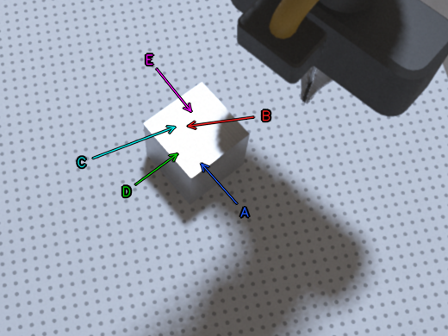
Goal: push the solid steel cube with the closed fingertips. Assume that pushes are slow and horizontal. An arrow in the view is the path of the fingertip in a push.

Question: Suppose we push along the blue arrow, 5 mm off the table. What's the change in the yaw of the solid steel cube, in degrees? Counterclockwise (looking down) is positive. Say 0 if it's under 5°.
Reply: 0
